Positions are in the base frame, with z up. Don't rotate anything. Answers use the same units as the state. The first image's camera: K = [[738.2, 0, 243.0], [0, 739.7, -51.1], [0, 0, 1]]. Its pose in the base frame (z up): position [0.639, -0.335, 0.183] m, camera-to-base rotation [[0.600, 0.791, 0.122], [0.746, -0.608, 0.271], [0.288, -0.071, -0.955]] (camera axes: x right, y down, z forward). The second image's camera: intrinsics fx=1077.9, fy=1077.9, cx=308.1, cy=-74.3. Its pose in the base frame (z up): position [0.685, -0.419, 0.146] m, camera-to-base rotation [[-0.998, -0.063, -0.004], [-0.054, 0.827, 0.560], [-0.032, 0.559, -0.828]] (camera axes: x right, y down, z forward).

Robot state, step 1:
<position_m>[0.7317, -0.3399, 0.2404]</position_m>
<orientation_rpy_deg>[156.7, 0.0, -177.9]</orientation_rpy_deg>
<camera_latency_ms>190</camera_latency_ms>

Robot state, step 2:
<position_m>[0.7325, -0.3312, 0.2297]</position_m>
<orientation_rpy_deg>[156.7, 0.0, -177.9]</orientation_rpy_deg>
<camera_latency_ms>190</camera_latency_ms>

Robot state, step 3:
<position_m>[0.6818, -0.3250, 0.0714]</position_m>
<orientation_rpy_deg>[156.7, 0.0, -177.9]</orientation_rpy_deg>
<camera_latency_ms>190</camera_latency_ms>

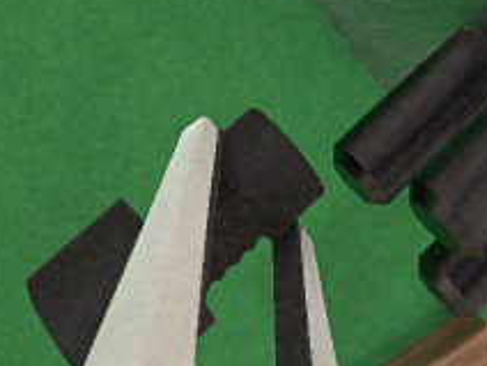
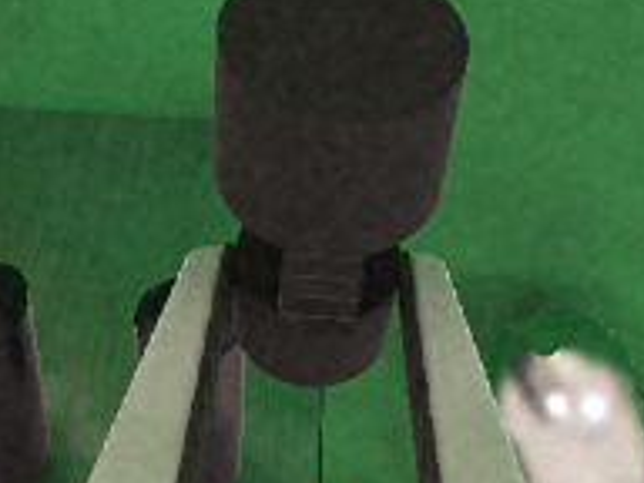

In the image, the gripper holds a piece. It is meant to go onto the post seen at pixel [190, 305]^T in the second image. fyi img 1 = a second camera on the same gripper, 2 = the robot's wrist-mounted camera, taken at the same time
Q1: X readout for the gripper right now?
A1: 0.6818 m
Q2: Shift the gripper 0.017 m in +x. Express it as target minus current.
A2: [0.0170, 0.0000, 0.0000]
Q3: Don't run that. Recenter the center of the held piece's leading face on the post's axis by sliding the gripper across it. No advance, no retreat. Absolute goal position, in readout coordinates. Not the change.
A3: [0.6957, -0.3250, 0.0666]
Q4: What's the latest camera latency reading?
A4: 190 ms
